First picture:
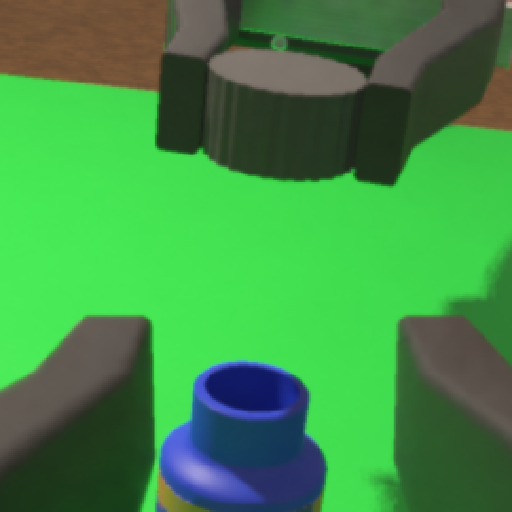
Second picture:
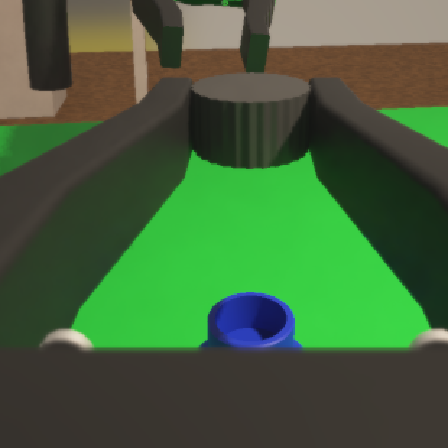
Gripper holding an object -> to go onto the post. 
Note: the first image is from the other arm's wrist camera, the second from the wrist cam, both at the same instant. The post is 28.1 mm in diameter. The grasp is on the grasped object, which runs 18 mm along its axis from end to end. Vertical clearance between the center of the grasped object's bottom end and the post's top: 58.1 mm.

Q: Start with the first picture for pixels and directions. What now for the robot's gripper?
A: It's lined up and straight, so guide it straight on.
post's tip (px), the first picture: [252, 388]
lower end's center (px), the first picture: [278, 154]
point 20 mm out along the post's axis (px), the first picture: [260, 312]
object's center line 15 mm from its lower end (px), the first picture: [286, 86]
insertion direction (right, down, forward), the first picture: [-0.11, 0.87, 0.49]
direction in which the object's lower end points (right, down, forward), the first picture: [-0.11, 0.87, 0.48]
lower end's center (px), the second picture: [251, 146]
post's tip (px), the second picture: [250, 317]
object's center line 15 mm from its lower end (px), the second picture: [251, 96]
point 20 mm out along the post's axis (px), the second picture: [250, 262]
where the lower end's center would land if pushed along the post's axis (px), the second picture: [251, 316]
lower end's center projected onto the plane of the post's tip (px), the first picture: [251, 388]

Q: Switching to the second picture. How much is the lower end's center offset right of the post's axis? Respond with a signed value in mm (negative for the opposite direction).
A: 0.1
